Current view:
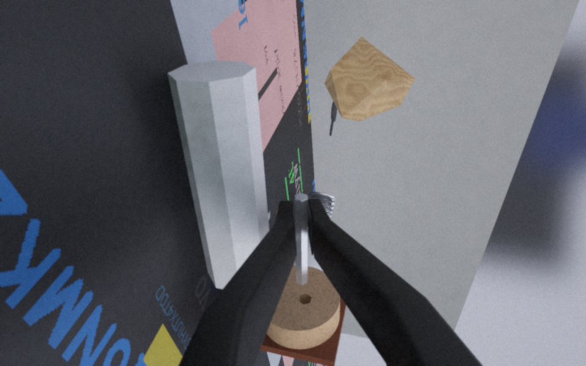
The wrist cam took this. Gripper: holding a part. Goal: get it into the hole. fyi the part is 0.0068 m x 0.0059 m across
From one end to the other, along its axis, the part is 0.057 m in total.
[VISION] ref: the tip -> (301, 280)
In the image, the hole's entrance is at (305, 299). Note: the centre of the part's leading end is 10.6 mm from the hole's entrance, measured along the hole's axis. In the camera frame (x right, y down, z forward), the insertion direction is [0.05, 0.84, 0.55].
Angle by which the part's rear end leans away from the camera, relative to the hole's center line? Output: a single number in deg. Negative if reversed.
-1.4

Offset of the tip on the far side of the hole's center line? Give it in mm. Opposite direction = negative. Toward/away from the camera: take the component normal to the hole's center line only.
+3

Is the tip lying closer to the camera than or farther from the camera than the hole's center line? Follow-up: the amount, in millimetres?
farther, 3 mm

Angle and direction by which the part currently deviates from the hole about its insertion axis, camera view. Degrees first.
18.3° counterclockwise

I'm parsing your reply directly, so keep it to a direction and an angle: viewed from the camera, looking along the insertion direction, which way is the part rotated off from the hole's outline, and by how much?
counterclockwise 18.3°

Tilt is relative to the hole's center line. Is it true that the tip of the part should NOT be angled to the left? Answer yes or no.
yes

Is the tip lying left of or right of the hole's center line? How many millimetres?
left, 1 mm

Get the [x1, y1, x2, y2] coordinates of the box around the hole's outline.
[298, 293, 311, 304]

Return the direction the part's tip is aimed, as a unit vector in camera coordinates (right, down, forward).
[0.02, 0.82, 0.57]

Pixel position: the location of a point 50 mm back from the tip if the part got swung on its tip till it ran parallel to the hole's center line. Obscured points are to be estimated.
(297, 206)

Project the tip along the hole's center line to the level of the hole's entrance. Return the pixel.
(302, 294)

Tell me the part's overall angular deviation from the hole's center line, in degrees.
2.2°
